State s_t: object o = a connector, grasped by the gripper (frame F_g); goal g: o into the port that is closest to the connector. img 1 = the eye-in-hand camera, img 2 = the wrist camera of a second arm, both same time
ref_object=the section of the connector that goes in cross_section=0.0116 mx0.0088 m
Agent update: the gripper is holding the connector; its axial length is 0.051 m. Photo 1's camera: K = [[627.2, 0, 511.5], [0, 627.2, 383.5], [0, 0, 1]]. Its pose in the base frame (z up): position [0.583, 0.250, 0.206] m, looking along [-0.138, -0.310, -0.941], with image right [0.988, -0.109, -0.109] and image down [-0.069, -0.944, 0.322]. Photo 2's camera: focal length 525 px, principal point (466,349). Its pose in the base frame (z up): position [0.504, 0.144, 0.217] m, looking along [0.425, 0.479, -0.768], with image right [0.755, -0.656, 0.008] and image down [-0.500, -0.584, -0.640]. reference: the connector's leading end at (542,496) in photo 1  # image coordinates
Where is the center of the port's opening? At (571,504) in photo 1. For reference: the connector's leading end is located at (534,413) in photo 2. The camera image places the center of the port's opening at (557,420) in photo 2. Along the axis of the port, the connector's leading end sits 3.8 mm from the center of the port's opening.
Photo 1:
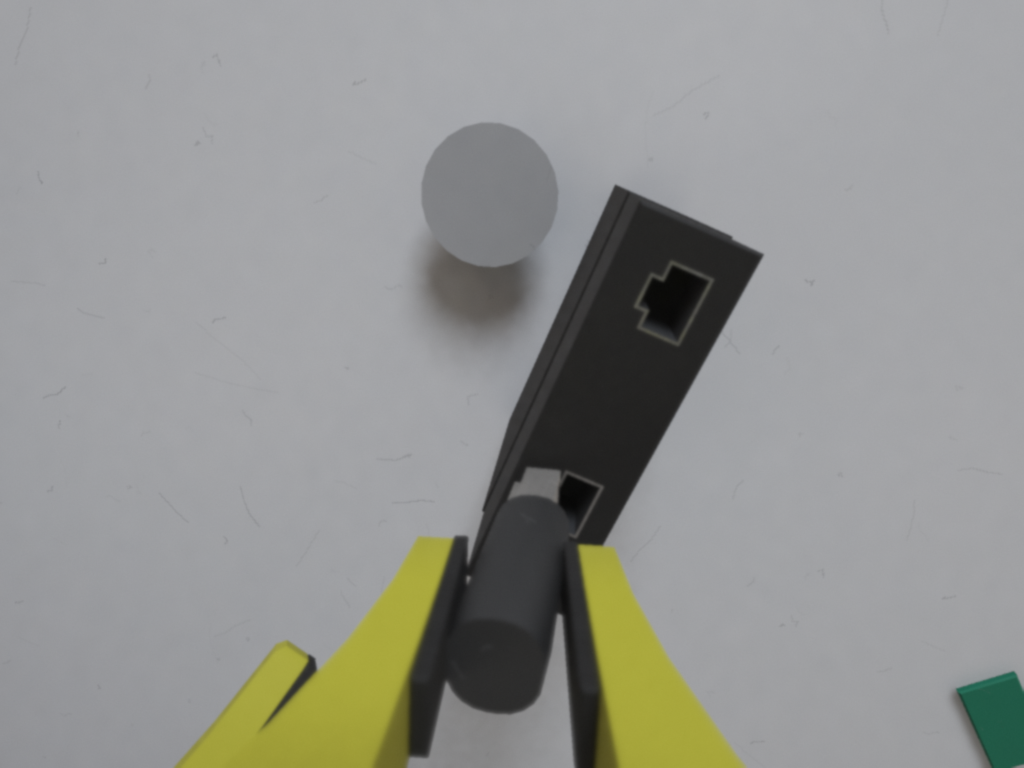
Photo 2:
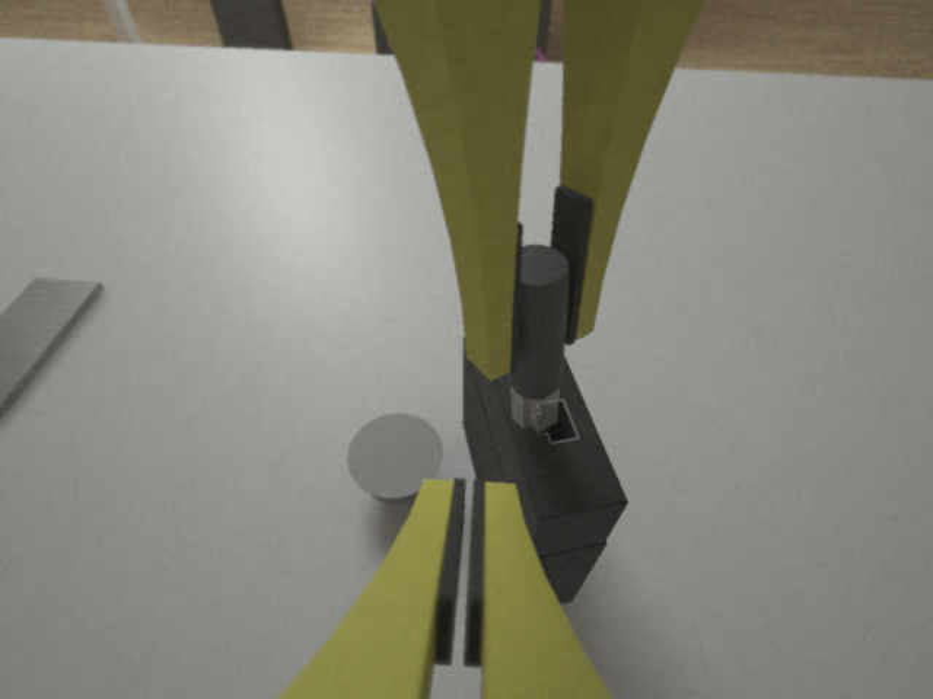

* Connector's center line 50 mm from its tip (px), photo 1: (495,659)
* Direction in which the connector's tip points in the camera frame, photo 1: [0.16, -0.22, 0.96]
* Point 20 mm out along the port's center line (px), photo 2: (568,377)
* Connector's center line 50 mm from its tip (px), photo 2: (535,269)
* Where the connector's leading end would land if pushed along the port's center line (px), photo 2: (532,421)
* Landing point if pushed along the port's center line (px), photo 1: (543,487)
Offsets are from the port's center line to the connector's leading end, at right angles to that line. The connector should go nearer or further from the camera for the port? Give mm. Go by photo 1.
Further, 3.5 mm.
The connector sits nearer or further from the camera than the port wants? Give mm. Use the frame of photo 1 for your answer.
Nearer, 3.5 mm.
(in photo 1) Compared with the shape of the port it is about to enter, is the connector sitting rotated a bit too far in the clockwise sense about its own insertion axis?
No
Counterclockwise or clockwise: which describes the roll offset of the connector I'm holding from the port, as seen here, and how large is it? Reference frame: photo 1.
Counterclockwise, 20.7°.
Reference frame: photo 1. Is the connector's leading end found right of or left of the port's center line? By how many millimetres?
Left, 5.9 mm
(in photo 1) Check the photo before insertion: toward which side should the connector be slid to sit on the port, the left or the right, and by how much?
The right, 5.9 mm
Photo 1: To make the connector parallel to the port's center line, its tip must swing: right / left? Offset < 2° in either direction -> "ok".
Left
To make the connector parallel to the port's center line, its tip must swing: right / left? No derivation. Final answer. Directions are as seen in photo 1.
Left
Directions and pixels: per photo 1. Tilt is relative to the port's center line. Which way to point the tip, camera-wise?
Toward the camera.
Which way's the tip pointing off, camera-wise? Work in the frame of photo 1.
Away from the camera.
